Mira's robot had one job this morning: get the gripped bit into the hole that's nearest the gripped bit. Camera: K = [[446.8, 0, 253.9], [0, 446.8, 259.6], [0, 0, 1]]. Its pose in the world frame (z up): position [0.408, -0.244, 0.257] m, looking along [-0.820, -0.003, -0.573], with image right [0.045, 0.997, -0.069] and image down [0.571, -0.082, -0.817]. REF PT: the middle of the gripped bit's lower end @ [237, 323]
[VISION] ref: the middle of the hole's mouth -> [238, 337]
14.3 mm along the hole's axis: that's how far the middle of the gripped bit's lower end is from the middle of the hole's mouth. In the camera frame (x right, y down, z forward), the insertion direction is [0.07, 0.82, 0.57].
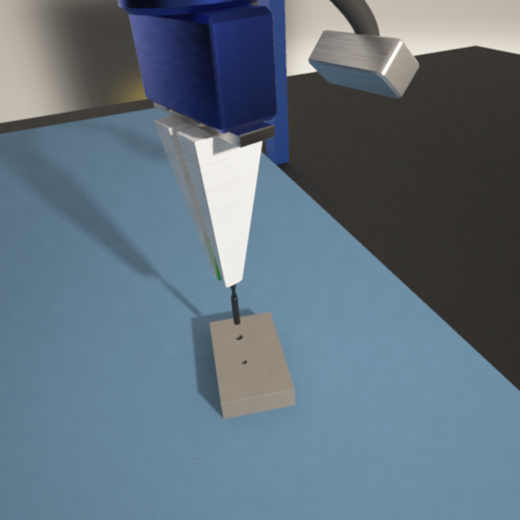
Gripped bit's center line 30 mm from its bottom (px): [233, 291]
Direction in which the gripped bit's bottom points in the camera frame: [0.07, 0.82, 0.57]
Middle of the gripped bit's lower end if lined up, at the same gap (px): [237, 323]
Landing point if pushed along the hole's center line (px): [238, 337]
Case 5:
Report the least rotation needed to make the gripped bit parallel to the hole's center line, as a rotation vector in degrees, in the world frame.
[0, 0, 0]
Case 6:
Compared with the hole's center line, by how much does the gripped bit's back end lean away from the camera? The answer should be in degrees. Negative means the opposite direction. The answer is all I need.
0.0
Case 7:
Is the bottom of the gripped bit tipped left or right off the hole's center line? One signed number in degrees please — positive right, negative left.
-0.1
